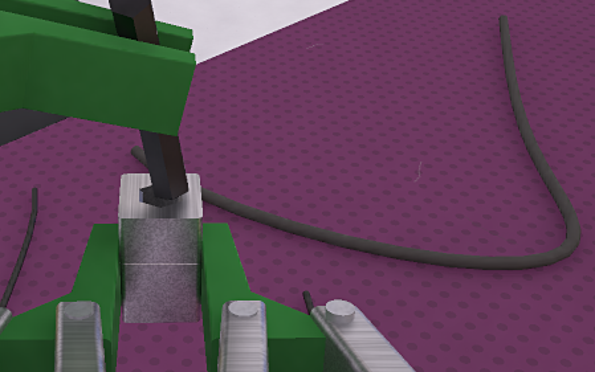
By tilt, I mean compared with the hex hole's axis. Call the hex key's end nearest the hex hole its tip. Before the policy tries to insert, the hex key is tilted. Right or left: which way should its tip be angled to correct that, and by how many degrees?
Left, 10 degrees
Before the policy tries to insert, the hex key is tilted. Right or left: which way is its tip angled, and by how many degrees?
Right, 10 degrees
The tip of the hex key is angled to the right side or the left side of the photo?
It is angled to the right side.
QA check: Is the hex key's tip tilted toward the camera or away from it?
The tip is tilted 4° away from the camera.
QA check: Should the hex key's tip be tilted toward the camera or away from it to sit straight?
The tip should be tilted 4° toward the camera.
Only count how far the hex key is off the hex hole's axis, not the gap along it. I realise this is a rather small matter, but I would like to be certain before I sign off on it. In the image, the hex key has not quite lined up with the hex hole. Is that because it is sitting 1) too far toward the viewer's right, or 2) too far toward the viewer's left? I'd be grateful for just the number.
1
